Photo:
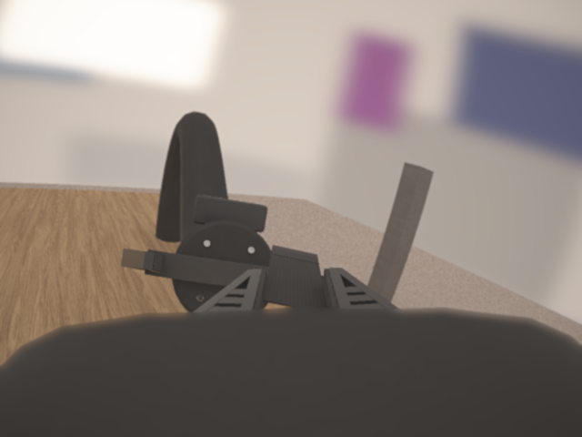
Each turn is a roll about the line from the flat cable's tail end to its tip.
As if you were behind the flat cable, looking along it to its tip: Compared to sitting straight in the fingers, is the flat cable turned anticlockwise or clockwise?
clockwise
